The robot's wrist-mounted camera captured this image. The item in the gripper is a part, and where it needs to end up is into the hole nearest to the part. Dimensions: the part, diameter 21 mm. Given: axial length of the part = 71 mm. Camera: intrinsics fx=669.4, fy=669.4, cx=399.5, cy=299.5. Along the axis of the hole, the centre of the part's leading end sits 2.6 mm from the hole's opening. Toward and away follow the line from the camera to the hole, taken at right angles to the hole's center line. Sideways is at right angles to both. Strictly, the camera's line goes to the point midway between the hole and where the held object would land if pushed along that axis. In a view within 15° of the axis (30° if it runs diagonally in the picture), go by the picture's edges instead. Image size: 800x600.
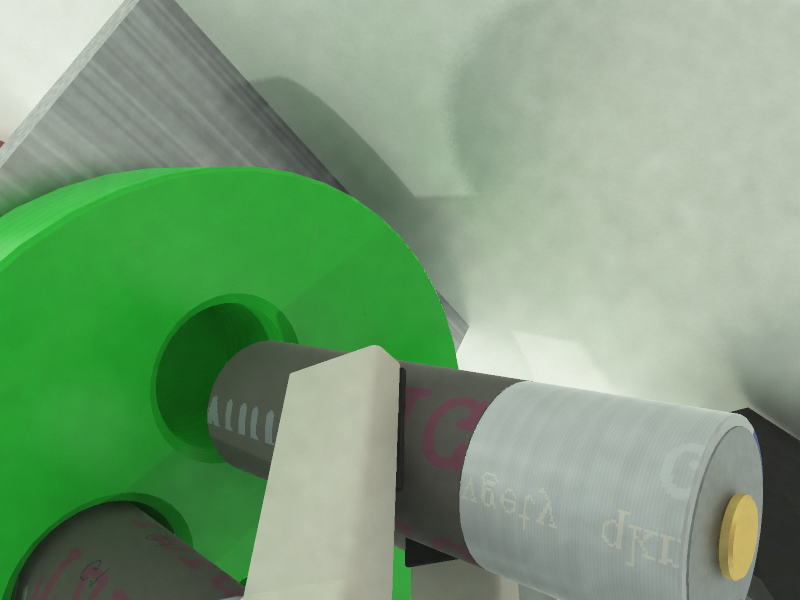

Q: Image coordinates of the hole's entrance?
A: (232, 378)

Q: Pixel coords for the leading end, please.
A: (265, 405)

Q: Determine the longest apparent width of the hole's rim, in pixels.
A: 153 px

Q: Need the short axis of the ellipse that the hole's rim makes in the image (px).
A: 125 px

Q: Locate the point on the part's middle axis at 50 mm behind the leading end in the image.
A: (533, 479)

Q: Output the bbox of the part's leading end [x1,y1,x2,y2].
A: [206, 340, 316, 471]

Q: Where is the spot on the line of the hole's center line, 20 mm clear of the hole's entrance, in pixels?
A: (312, 408)

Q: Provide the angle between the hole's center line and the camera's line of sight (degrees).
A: 35 degrees

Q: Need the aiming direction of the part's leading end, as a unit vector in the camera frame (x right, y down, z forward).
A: [-0.72, -0.05, 0.69]

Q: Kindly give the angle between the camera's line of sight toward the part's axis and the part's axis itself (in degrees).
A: 37 degrees

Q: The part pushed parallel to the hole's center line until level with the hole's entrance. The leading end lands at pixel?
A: (255, 401)

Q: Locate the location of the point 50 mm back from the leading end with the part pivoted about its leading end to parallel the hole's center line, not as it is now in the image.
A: (532, 511)

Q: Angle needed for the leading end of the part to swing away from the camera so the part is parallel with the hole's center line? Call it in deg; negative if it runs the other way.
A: -2

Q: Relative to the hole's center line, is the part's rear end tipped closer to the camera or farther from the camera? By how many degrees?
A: Closer, 2 degrees

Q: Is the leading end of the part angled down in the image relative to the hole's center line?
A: Yes

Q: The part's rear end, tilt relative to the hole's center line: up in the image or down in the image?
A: Up

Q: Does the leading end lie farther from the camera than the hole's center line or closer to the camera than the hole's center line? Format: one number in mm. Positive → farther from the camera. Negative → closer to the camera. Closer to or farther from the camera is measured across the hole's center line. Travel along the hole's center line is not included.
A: +6

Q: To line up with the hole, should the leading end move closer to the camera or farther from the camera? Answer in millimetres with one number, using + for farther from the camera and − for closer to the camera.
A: -6

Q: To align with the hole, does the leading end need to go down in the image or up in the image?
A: Up

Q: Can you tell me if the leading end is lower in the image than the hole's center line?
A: Yes
